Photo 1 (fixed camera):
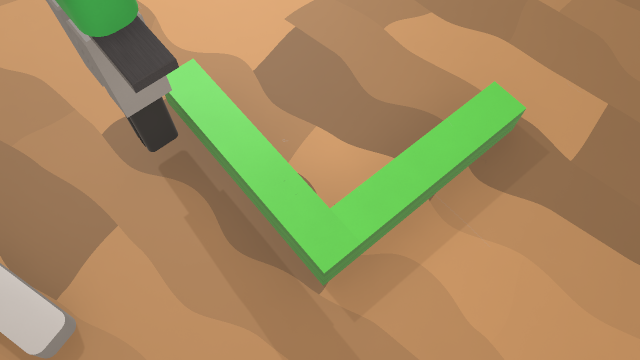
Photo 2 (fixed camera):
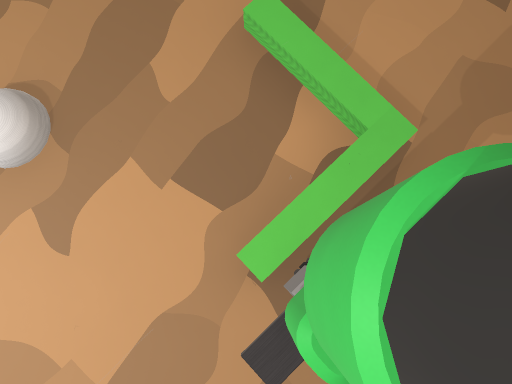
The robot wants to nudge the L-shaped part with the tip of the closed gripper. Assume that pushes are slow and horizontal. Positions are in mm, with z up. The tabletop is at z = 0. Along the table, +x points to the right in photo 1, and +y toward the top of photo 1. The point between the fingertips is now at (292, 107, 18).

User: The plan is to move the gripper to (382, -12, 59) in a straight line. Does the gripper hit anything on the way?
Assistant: No.
